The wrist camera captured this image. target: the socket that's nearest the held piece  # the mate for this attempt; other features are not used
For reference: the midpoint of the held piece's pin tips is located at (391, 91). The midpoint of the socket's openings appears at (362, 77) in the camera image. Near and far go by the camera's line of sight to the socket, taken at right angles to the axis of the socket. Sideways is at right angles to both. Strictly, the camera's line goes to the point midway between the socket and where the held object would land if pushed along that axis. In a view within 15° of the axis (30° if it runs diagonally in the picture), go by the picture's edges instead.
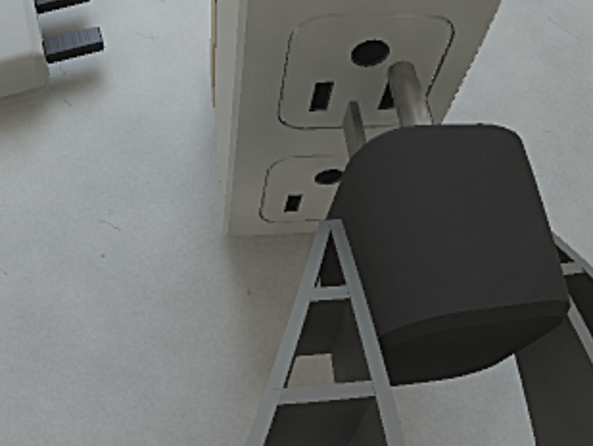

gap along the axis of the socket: 3 mm
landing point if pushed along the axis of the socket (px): (387, 79)
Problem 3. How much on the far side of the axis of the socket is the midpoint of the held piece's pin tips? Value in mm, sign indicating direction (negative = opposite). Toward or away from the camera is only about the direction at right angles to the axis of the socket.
+3
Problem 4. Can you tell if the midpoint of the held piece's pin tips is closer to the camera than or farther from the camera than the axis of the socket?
farther
